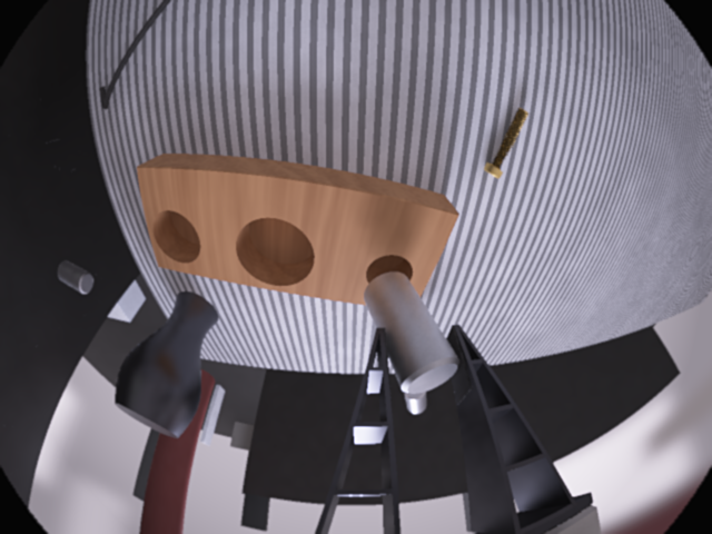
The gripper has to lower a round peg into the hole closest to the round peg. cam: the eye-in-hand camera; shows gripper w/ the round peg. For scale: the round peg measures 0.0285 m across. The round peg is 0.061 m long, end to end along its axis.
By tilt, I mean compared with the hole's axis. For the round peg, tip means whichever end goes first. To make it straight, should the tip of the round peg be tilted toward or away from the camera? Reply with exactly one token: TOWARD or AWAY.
AWAY

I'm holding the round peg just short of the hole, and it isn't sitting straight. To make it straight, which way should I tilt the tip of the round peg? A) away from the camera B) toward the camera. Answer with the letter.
A

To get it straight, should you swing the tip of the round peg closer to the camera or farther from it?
farther

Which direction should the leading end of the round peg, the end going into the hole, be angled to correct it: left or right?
right

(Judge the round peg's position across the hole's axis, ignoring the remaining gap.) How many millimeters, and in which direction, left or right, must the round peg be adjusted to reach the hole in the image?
3.5 mm, right
